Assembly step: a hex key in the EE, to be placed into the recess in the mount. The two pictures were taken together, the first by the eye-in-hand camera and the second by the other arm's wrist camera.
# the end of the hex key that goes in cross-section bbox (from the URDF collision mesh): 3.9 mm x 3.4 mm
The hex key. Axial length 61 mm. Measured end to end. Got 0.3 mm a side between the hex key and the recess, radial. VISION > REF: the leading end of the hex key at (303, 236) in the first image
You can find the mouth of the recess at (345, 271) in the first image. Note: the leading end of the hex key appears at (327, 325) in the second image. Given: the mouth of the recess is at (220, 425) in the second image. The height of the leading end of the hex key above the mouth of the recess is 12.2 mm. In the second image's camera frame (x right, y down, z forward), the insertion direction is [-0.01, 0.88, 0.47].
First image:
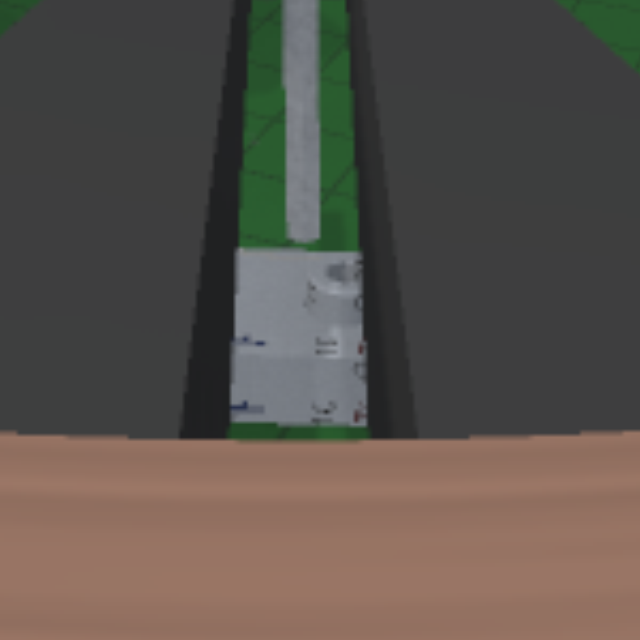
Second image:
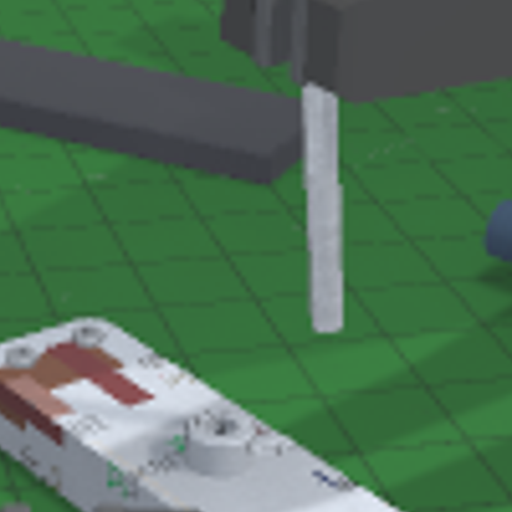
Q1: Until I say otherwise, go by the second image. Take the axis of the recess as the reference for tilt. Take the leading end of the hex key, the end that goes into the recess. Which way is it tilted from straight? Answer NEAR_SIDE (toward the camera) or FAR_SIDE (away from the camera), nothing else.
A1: FAR_SIDE

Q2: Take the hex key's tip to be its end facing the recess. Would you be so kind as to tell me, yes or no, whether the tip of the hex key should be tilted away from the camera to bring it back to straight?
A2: No

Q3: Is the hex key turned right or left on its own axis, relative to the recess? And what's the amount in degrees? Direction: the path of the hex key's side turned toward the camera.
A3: Can't tell exactly from this view: somewhere between 12.0 deg left and 25.0 deg right. I'd look again from closer, or from another side.

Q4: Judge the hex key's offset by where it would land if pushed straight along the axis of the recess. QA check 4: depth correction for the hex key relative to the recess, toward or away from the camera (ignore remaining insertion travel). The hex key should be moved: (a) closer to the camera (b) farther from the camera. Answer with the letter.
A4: a

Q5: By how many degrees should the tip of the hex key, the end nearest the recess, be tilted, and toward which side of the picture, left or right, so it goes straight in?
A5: 5.7° to the left

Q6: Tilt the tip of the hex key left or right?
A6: Left
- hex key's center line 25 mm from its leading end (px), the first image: (300, 8)
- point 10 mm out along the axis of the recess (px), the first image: (348, 198)
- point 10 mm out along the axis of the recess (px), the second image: (224, 351)
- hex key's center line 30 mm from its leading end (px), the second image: (319, 101)
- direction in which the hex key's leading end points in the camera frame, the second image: [0.10, 0.81, 0.58]
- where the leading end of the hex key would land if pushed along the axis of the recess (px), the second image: (319, 415)
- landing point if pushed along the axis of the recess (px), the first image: (300, 329)

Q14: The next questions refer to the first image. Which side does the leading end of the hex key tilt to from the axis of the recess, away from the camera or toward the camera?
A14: toward

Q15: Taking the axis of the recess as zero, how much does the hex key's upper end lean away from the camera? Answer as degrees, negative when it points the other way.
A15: 9.8

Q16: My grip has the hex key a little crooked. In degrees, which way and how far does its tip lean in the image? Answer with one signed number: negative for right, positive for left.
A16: -2.7°

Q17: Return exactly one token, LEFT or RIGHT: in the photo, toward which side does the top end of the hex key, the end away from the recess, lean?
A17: LEFT
